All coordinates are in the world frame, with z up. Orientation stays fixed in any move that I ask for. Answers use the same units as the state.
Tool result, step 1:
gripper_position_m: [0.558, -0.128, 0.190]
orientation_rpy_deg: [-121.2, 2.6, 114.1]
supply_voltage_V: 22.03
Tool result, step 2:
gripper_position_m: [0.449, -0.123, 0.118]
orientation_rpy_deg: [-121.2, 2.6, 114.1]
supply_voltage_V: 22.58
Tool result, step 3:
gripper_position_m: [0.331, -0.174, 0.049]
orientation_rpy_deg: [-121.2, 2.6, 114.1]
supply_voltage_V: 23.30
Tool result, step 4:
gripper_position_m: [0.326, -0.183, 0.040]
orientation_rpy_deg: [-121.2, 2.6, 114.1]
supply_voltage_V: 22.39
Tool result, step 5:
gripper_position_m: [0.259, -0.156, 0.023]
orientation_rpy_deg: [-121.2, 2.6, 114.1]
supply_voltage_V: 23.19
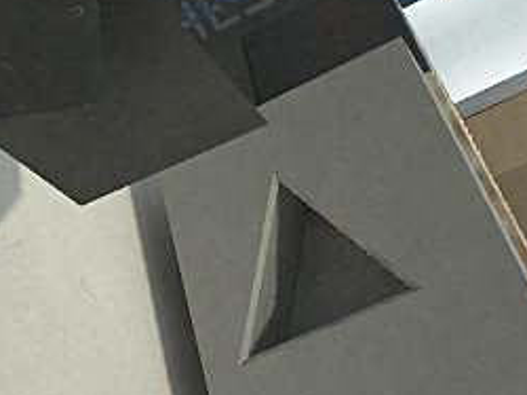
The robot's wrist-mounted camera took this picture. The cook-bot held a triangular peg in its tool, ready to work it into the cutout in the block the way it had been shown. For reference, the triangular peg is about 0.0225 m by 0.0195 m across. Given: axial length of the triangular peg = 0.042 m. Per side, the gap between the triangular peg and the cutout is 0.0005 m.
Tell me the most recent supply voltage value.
23.19 V
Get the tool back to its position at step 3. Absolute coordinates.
[0.331, -0.174, 0.049]
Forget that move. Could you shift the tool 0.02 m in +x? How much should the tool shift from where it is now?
[0.020, 0.000, 0.000]
